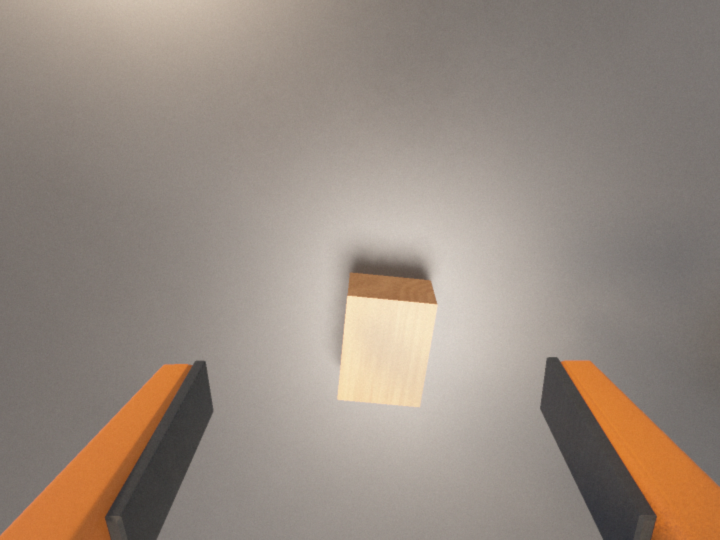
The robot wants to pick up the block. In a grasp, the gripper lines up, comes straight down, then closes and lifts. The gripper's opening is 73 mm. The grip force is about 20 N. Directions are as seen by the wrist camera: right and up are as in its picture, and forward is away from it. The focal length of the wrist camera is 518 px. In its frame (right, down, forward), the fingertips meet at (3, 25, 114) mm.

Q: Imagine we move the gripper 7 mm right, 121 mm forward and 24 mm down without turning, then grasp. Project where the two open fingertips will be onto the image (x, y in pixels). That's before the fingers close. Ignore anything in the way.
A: (303, 379) and (464, 378)

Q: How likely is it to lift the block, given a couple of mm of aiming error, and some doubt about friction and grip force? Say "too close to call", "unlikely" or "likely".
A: likely

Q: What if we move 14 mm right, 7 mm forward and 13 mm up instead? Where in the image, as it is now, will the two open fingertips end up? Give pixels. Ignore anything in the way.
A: (276, 324) and (591, 320)

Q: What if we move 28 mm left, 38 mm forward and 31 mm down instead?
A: (152, 461) and (399, 460)

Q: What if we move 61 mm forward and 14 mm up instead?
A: (262, 304) and (478, 301)

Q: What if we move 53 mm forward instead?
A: (257, 349) and (484, 346)
